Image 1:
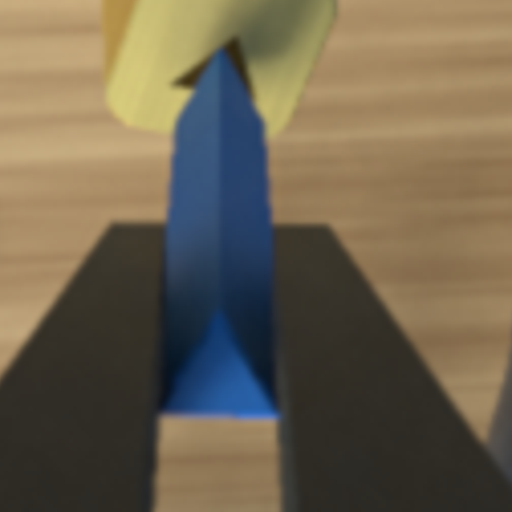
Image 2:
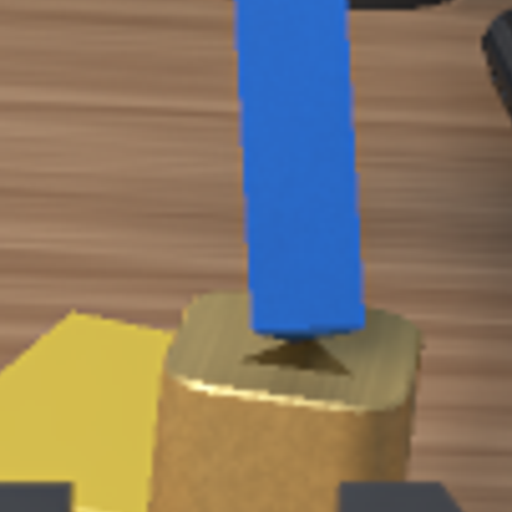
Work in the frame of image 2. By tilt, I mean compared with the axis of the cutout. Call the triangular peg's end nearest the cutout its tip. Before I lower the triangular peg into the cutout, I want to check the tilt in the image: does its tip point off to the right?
Yes
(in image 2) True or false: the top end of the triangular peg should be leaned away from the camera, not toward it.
False
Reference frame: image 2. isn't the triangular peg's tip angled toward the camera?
yes
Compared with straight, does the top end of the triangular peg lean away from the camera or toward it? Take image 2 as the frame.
away
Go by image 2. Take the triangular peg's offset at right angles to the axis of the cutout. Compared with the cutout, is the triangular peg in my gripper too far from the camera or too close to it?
It's too close to the camera.
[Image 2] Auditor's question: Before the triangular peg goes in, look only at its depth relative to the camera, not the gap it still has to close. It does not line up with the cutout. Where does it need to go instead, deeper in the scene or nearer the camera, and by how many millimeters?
Deeper in the scene, 1.1 mm
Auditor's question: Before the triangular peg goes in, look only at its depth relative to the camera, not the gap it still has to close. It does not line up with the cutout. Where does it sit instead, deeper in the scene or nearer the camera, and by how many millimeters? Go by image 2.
Nearer the camera, 1.1 mm
